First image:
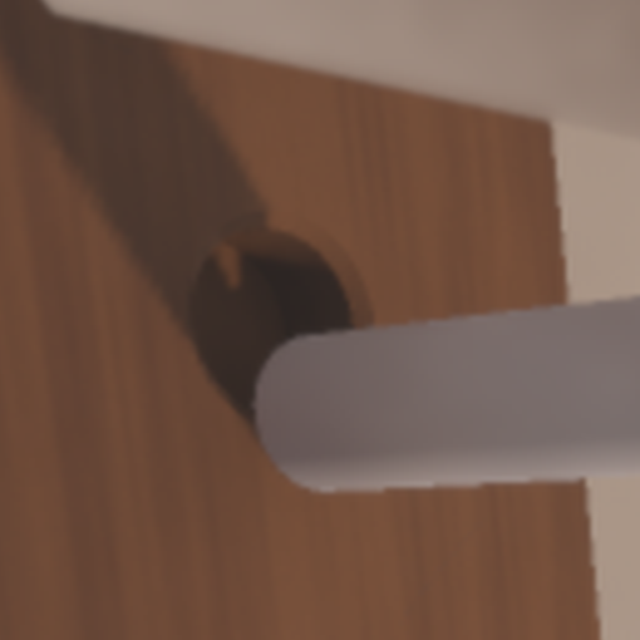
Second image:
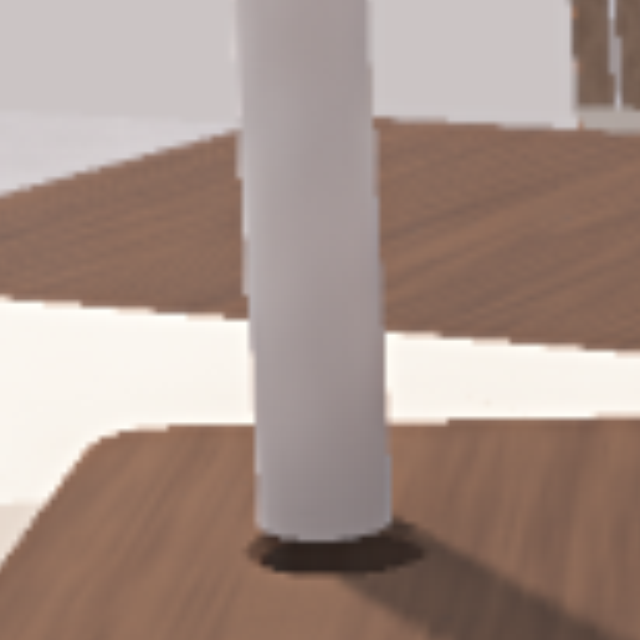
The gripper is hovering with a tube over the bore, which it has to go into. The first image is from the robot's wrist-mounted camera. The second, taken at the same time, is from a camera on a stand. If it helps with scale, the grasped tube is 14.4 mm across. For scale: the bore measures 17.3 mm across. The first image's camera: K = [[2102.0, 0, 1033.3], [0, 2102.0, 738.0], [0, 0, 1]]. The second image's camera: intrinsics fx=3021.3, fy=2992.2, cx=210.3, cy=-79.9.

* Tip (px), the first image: [322, 413]
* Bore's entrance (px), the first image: [285, 322]
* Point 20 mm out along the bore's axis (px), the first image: [430, 307]
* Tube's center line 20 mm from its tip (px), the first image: [464, 401]
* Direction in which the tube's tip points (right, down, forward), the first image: [-0.82, -0.04, 0.58]
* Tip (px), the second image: [325, 519]
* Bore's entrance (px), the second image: [341, 546]
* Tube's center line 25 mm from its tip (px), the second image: [314, 293]
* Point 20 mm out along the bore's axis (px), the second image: [329, 360]
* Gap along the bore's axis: 0.3 mm
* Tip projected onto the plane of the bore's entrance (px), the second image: [326, 522]
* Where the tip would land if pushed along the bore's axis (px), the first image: [320, 413]
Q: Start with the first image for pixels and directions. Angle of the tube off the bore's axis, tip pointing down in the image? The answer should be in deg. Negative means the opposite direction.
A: +0.7
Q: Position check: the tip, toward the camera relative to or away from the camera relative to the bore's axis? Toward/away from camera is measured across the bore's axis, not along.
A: Away
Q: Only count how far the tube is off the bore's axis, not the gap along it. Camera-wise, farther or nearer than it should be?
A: Farther
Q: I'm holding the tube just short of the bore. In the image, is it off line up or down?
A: down
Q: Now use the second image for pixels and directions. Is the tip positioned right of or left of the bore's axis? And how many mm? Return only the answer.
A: Left, 1.5 mm
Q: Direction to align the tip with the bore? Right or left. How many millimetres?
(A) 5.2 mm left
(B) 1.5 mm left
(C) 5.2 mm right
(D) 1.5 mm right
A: D
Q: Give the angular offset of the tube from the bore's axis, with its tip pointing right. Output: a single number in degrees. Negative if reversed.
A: -0.8
